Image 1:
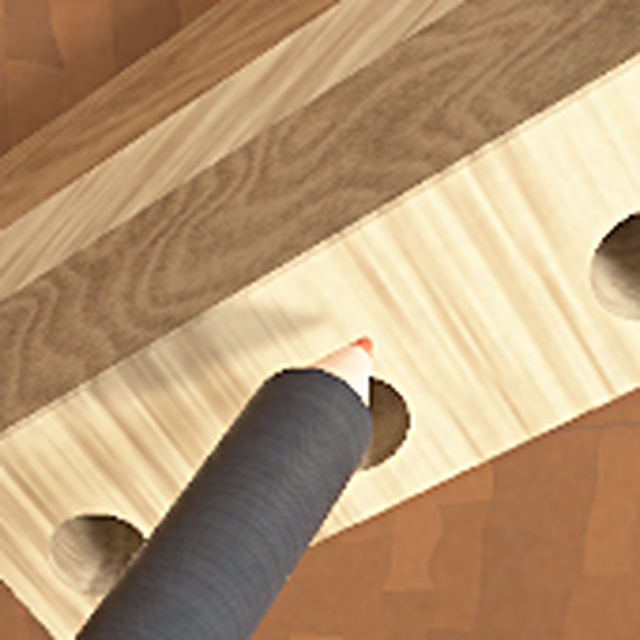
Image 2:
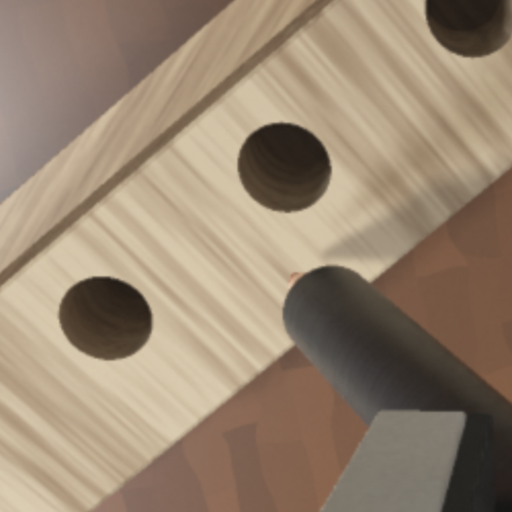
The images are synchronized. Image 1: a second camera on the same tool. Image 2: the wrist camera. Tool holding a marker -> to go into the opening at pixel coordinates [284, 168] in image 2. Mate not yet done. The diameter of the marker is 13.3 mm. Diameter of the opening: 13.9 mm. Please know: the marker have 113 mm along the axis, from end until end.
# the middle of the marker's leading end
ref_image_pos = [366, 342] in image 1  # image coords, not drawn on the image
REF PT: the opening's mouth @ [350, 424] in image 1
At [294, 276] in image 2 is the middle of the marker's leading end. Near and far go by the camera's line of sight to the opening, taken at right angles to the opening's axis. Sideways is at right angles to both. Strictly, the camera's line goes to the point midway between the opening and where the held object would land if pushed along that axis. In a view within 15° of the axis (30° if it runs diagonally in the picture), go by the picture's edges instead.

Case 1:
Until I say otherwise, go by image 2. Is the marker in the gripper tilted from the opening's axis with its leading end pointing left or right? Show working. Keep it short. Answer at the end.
Leading end at [294, 276]
50 mm back along its center line: [409, 388]
If it were straight, that would be at [264, 409]
The difference has a component of 134.3 px right
At about 8.67 px/mm, that's 134.3 / 8.67 = 15.5 mm
Its tail end leans asin(15.5 / 50) = 18° that way, so its leading end points left
So: Left
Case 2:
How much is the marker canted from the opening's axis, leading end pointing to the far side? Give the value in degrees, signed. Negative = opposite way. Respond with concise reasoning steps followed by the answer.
Leading end at [294, 276]
50 mm back along its center line: [409, 388]
If it were straight, that would be at [264, 409]
The difference has a component of 46.6 px to the near side
At about 7.85 px/mm, that's 46.6 / 7.85 = 5.9 mm
Its tail end leans asin(5.9 / 50) = 7° that way, so its leading end points to the far side
So: 7
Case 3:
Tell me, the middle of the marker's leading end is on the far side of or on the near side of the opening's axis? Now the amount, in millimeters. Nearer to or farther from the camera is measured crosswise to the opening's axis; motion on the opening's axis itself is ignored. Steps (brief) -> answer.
Image 2: leading end at [294, 276], opening at [284, 168]
Image 1: leading end at [366, 342], opening at [350, 424]
Let g be the gap along the axis, d the offset away from image 2's camera, and s the offset to the right in image 2
s ≈ 5.7 mm
In image 2 it looks 14.9 mm out along the axis: 0.24 g + 0.97 d - 0.06 s = 14.9
In image 1 it looks -8.9 mm out along the axis: 0.55 g - 0.73 d - 0.41 s = -8.9
Solving: g = 6.7 mm, d = 14.1 mm
So: 14.1 mm to the far side
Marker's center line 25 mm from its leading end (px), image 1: [286, 458]
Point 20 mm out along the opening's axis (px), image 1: [351, 524]
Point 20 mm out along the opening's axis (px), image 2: [273, 201]
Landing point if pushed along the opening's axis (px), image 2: [298, 263]
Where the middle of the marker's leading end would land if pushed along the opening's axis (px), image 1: [365, 310]
